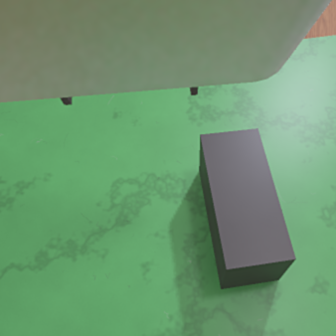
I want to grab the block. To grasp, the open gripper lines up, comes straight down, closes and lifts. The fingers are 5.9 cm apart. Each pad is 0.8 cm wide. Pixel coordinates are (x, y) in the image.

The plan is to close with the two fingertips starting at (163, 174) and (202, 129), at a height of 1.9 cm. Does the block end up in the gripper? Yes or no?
No
